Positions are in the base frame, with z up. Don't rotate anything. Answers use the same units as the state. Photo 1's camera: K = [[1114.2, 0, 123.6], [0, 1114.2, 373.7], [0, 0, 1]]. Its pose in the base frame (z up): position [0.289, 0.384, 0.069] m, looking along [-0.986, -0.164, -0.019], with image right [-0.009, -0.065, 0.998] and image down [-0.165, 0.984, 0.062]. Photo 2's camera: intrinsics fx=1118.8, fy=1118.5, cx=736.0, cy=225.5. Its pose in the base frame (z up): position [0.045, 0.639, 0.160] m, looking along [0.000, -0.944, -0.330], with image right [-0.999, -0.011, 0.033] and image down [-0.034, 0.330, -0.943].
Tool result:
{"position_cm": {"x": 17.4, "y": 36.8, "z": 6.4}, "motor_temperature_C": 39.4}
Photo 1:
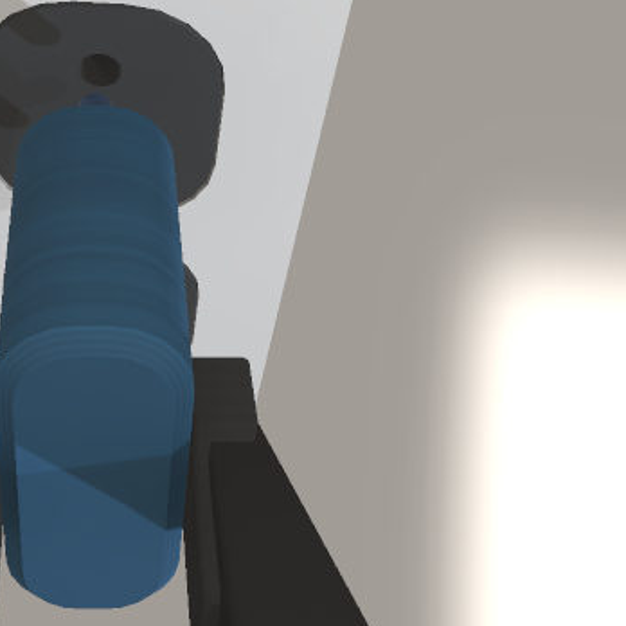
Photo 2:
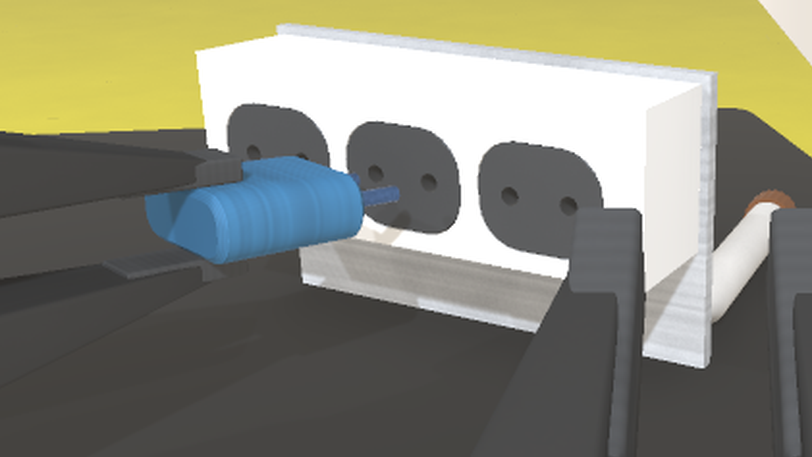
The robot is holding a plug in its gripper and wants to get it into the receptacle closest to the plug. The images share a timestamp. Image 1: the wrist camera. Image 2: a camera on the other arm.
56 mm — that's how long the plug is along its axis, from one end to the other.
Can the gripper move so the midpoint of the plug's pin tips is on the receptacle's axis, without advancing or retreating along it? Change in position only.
{"x": -0.1, "y": 0.0, "z": 0.0}
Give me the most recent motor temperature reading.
39.4 C
